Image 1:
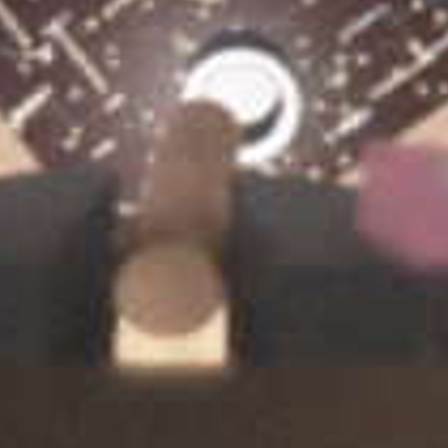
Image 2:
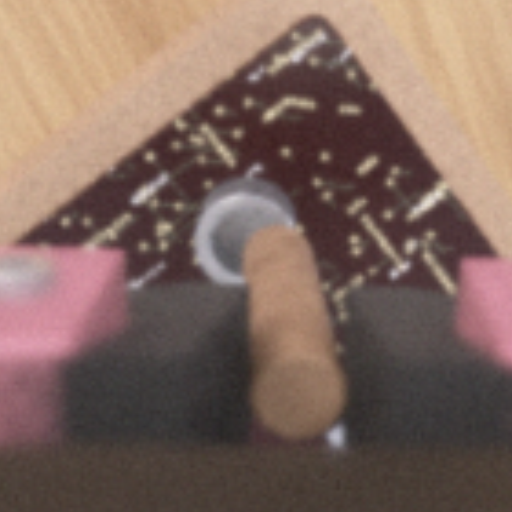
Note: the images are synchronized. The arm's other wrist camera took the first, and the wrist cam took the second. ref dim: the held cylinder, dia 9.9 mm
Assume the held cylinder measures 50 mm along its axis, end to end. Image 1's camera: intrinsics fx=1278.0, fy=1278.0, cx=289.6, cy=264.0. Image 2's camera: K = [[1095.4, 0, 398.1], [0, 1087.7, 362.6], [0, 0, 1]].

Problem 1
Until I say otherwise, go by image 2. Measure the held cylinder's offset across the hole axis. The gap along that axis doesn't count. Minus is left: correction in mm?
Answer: -5 mm

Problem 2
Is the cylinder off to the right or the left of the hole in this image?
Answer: The right

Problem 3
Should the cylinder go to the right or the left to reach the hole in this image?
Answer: The left

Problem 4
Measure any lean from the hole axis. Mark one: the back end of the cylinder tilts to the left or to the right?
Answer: right

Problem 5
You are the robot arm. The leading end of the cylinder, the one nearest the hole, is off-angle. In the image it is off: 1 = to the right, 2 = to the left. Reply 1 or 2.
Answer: 2

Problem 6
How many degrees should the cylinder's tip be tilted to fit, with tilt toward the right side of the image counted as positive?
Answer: 3°

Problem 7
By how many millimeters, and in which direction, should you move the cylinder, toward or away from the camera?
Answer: 1 mm away from the camera

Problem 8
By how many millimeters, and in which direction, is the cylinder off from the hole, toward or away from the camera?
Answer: 1 mm toward the camera

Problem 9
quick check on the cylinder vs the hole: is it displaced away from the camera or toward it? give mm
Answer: toward the camera, 1 mm
